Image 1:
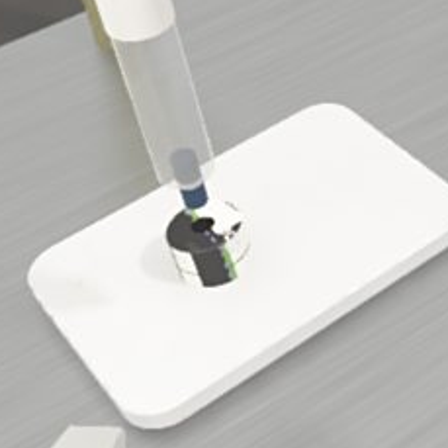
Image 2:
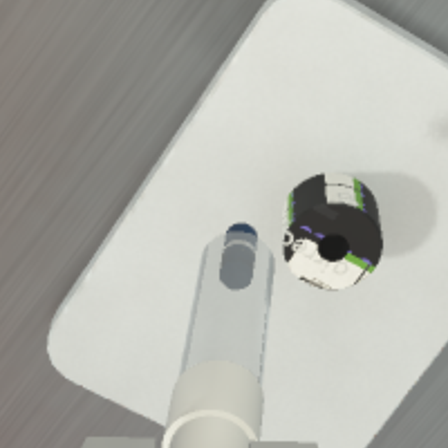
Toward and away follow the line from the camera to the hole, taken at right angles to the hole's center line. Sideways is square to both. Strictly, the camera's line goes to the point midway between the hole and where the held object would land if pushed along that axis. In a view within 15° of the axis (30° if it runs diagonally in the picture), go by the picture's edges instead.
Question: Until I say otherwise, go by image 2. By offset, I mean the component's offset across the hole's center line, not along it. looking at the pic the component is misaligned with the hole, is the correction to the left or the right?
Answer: to the right
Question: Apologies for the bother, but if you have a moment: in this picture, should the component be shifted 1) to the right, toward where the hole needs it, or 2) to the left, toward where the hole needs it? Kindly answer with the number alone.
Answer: 1
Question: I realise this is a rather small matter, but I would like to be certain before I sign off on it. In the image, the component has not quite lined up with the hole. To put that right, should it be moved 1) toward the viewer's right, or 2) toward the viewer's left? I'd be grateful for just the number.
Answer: 1
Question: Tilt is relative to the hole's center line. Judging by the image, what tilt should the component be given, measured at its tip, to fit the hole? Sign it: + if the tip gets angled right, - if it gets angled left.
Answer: -3°
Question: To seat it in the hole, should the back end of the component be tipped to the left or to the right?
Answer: right
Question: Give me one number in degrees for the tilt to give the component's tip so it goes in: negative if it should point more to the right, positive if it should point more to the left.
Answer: +3°
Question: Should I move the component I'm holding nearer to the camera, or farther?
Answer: I should move it farther.
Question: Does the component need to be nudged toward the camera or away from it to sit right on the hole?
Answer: Away from it
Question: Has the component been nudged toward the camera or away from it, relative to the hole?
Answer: Toward it
